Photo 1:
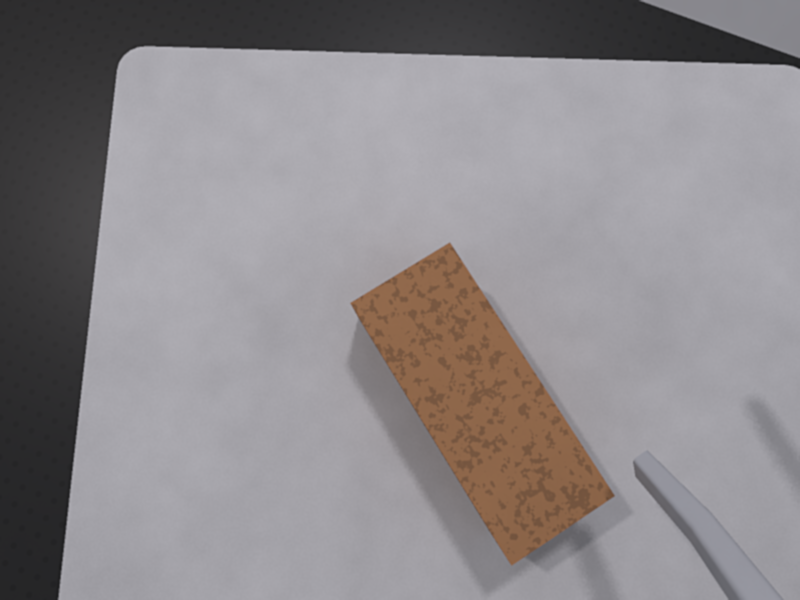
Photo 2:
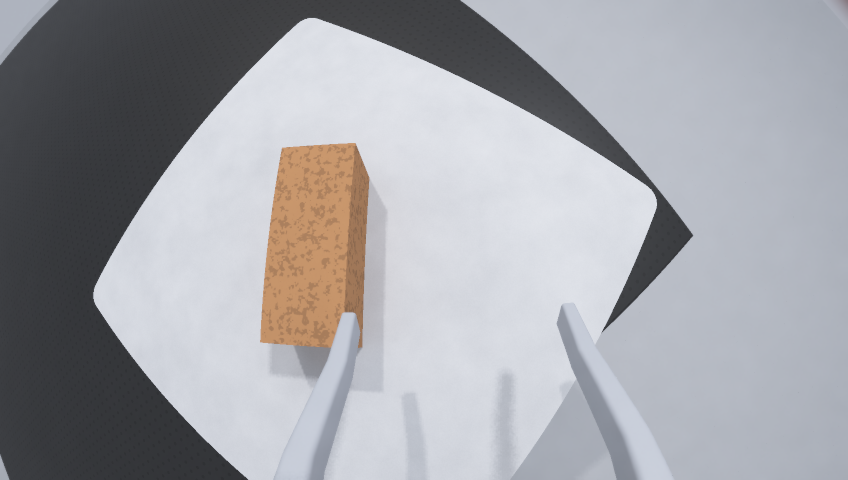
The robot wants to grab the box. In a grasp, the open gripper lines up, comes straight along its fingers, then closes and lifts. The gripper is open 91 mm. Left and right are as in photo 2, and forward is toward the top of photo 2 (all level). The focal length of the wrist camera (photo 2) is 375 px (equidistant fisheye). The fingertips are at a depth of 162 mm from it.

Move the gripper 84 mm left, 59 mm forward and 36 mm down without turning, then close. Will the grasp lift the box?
Yes.

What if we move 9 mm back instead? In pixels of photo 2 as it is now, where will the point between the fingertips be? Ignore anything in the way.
[459, 341]

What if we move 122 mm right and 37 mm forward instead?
[681, 238]
